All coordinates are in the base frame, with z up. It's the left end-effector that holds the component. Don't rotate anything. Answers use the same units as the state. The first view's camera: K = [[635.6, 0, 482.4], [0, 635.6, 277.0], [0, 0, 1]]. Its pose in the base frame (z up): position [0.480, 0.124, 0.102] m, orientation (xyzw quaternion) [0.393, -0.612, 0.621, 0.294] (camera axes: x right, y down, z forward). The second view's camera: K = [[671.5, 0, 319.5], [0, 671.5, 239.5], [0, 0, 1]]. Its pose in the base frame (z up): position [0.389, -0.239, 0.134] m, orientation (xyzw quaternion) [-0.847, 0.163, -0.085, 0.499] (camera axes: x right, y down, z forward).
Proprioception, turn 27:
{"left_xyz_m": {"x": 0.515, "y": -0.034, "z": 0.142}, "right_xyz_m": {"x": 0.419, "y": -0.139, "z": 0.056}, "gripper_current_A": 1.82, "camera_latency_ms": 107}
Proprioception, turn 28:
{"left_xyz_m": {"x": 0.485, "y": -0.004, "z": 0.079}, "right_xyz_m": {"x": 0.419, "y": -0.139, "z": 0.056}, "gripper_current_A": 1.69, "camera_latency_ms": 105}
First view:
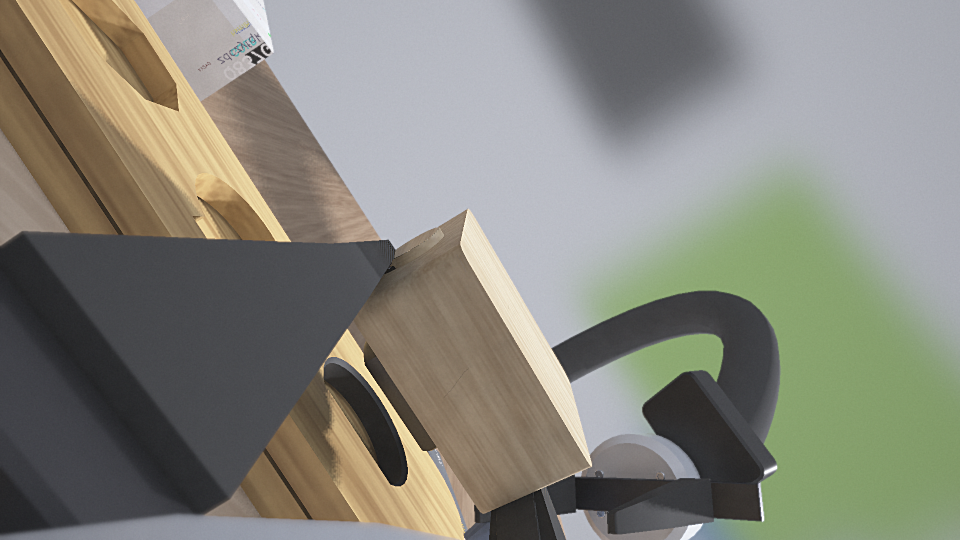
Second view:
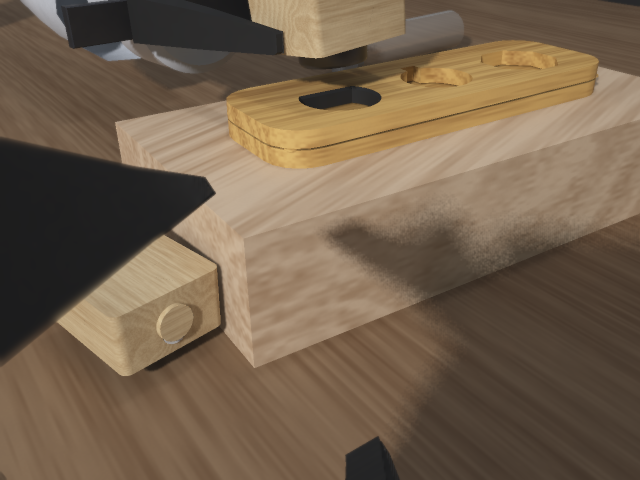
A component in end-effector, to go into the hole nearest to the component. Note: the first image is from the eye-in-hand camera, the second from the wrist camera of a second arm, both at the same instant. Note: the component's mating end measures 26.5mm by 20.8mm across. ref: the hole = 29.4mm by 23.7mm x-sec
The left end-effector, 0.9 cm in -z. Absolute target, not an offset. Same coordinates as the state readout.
{"x": 0.485, "y": -0.004, "z": 0.070}
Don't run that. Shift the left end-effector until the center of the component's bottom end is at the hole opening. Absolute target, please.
{"x": 0.484, "y": -0.013, "z": 0.068}
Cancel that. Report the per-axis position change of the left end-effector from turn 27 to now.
{"x": -0.030, "y": 0.030, "z": -0.063}
